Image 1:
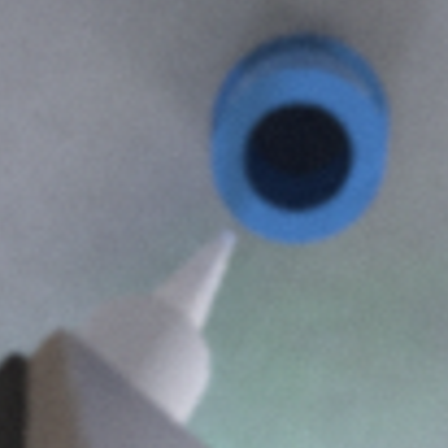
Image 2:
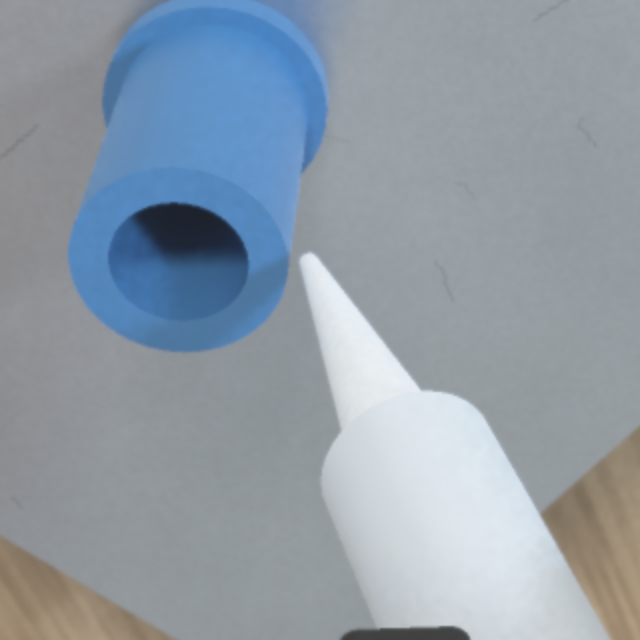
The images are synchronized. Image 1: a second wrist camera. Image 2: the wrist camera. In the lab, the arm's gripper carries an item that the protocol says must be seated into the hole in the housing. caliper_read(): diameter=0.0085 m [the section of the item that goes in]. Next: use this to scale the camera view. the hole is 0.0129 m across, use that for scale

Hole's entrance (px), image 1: (297, 157)
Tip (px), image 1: (227, 237)
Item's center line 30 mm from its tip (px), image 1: (148, 349)
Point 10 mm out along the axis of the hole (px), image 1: (297, 169)
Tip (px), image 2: (308, 261)
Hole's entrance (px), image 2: (178, 262)
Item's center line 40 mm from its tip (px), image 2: (441, 534)
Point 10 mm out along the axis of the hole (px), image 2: (164, 322)
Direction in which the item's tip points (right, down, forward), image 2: [-0.35, -0.46, 0.82]
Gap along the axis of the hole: 1.4 mm
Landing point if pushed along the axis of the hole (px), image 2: (309, 253)
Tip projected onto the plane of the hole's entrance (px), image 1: (227, 235)
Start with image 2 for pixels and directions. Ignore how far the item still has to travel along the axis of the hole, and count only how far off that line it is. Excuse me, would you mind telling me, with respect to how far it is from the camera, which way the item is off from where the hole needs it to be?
Too near the camera
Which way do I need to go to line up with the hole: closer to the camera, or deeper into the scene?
Deeper into the scene.
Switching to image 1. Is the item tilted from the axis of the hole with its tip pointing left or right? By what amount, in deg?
Right, 12 degrees
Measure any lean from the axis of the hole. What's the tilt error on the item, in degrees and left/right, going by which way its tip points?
12° right
